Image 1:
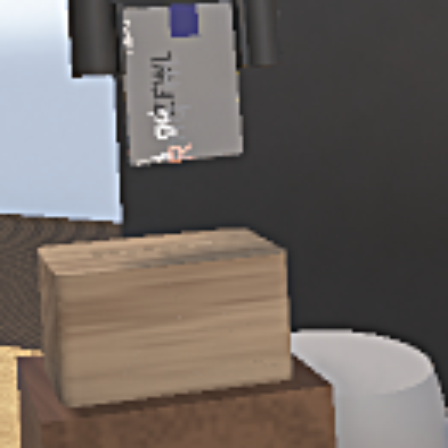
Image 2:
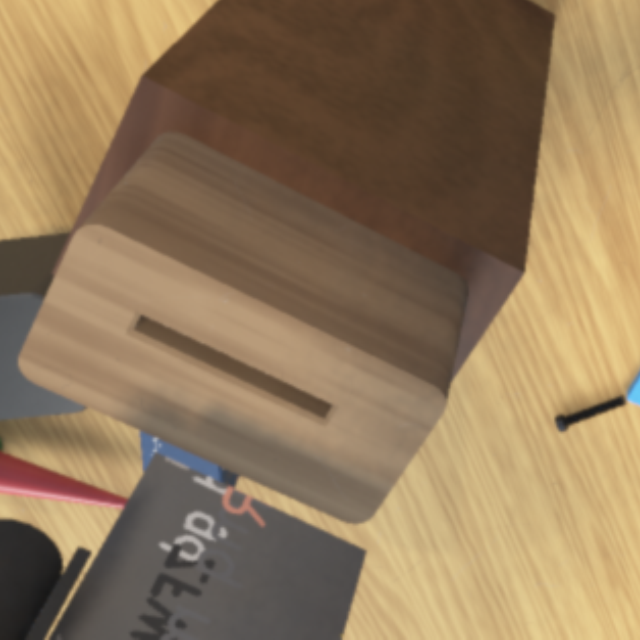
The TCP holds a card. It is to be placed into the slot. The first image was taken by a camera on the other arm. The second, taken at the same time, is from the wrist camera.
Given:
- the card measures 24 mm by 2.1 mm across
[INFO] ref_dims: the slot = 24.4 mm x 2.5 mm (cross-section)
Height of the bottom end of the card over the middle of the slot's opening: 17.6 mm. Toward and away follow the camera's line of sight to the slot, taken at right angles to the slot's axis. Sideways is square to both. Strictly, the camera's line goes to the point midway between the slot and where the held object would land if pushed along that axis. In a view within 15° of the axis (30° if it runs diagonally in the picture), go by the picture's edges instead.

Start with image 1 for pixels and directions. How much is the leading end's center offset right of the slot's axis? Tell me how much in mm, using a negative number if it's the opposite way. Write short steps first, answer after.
Leading end at [186, 159], slot at [151, 248]
Gap along the axis ≈ 17.6 mm
Pushed straight in, it lands at [191, 243]
Its miss has a component of 39.7 px right
Scale that way ≈ 4.9 px/mm
Offset = 39.7 / 4.9 = 8.1 mm
Answer: 8.1
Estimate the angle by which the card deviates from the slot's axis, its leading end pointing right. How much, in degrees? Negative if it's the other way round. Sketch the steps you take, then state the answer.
Leading end at [186, 159]
30 mm back along its center line: [175, 15]
If it were straight, that would be at [178, 15]
The difference has a component of 3.5 px left
At about 4.88 px/mm, that's 3.5 / 4.88 = 0.7 mm
Its rear end leans asin(0.7 / 30) = 1° that way, so its leading end points right
Answer: 1
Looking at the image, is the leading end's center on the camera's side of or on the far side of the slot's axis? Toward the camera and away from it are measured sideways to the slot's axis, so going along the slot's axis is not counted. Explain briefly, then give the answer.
Image 1: leading end at [186, 159], slot at [151, 248]
Image 2: leading end at [259, 507], slot at [233, 370]
Let g be the gap along the axis, d the offset away from image 1's camera, and s the offset to the right in image 1
s ≈ 8.1 mm
In image 1 it looks 17.7 mm out along the axis: 0.97 g + 0.23 d - 0.01 s = 17.7
In image 2 it looks 11.4 mm out along the axis: 0.65 g - 0.72 d + 0.25 s = 11.4
Solving: g = 17.6 mm, d = 2.9 mm
Answer: far side
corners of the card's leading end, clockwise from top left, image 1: [128, 164], [239, 152], [243, 154], [131, 165]
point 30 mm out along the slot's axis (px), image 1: [143, 102]
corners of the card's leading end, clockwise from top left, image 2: [156, 450], [367, 549], [358, 561], [148, 464]
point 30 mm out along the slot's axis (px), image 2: [135, 569]
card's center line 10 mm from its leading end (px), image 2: [228, 581]
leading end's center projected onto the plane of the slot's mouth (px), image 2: [301, 399]
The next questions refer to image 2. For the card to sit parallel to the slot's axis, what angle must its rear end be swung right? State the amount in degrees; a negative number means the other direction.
1
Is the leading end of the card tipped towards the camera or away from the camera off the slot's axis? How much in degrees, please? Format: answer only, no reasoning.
away, 1°
